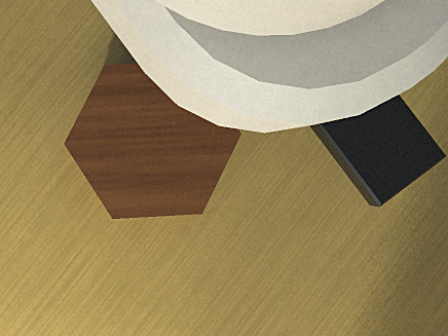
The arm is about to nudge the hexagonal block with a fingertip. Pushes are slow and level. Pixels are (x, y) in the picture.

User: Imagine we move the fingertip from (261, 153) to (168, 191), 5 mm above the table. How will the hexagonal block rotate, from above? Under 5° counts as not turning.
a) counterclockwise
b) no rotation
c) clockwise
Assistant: c
